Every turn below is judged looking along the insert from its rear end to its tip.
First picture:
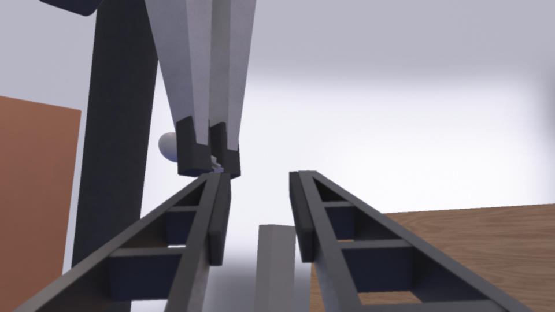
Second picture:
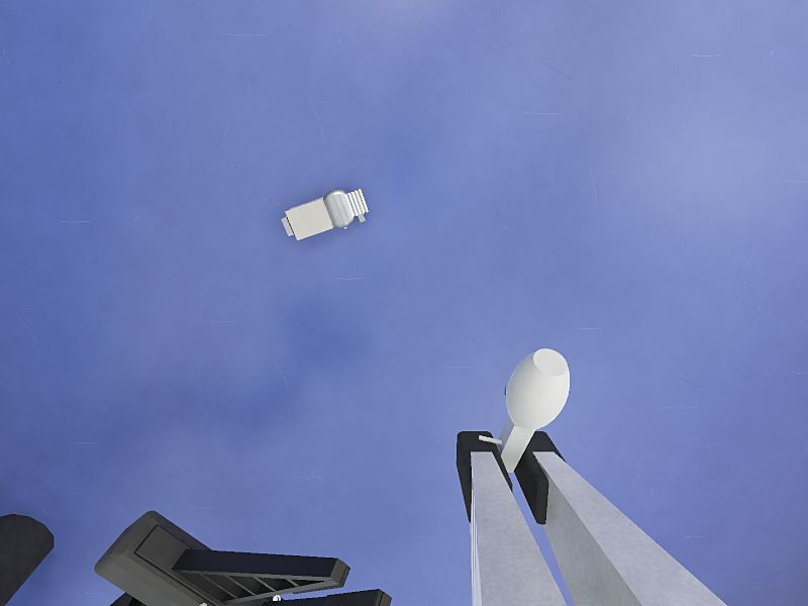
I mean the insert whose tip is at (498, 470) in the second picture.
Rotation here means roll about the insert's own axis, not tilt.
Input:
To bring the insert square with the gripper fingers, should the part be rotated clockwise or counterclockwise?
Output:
Counterclockwise
